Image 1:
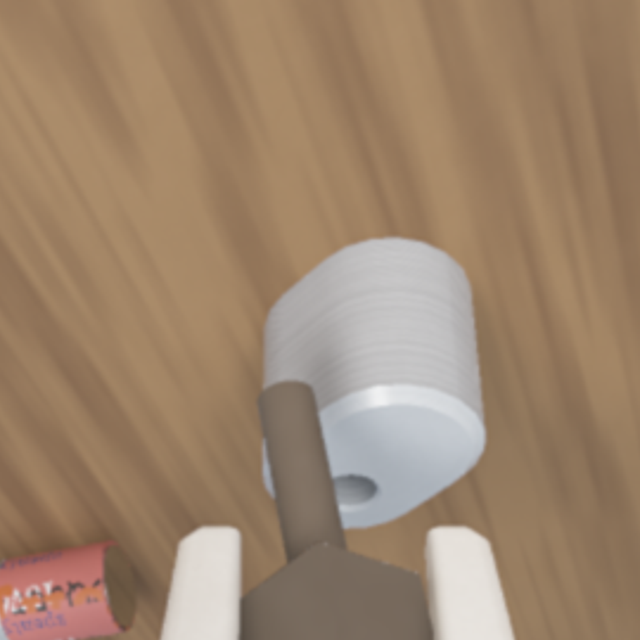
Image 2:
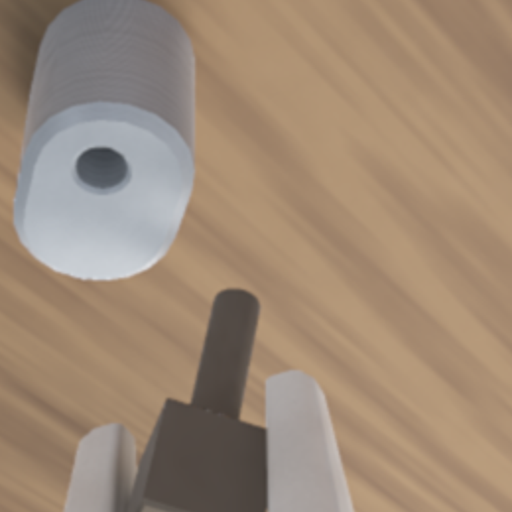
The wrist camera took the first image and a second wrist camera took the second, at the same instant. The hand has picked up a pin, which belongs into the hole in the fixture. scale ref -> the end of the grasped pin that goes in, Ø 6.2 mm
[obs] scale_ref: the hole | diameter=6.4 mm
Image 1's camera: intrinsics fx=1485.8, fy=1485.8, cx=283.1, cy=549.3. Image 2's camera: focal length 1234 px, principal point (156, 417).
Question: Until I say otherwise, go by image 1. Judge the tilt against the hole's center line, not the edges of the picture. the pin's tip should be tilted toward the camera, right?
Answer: no
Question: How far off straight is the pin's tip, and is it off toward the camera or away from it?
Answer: 3°, toward the camera
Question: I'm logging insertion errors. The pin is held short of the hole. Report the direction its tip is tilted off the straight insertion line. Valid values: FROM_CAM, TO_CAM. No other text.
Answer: TO_CAM
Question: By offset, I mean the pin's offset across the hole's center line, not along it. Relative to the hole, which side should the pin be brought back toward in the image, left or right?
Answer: Right
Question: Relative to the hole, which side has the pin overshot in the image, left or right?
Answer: Left
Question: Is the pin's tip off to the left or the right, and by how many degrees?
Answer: The left, 9°
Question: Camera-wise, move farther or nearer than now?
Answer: Farther
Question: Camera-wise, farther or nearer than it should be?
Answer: Nearer
